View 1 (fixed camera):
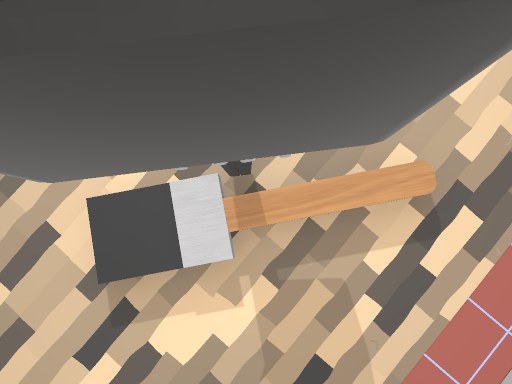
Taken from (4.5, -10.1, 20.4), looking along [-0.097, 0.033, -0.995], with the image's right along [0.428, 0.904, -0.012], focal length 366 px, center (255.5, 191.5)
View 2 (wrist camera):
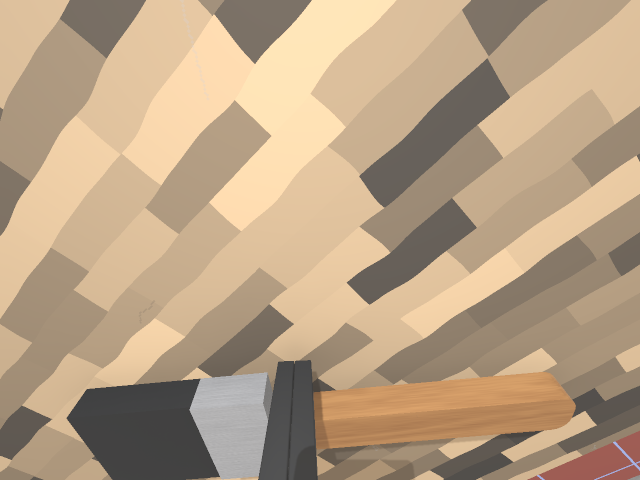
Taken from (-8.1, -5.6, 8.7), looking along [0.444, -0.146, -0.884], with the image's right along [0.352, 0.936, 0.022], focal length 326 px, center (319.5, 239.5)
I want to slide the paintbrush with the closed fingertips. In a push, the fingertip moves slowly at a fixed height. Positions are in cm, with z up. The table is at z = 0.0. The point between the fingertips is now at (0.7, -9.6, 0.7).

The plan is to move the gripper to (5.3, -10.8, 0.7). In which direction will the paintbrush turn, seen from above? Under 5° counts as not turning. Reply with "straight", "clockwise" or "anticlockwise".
clockwise
